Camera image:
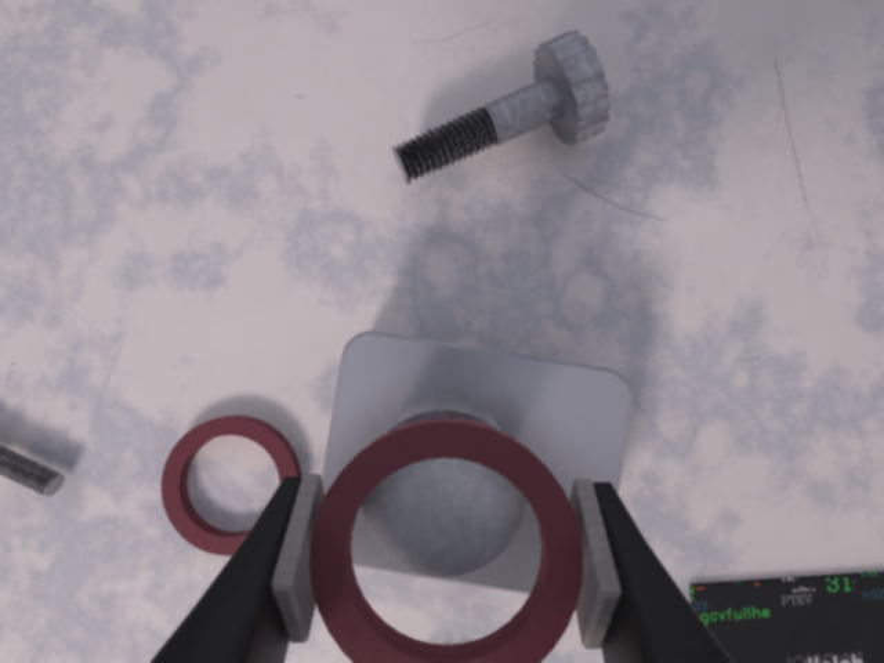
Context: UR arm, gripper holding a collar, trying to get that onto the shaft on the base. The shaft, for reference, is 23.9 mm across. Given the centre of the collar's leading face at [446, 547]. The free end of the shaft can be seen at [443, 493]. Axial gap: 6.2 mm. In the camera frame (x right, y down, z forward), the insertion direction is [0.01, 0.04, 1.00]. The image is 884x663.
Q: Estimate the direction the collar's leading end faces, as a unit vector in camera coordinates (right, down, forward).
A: [0.01, 0.04, 1.00]
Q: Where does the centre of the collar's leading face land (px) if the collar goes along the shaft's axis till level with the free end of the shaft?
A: [446, 531]
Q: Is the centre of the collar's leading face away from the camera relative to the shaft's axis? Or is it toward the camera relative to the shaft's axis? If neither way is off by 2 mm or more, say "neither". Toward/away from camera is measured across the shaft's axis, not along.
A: away
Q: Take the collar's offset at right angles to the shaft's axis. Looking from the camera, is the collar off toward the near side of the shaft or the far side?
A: Far side
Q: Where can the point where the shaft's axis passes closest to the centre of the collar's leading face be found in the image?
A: [443, 505]
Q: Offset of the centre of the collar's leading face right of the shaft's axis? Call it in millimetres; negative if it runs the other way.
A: 0.5
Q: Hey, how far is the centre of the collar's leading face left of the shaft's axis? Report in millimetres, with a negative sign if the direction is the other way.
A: -0.5
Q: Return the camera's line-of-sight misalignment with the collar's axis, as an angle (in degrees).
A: 20.2°
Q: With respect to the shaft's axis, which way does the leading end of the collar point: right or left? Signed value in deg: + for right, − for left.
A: 0.0
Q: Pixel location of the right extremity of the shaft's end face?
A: [526, 495]
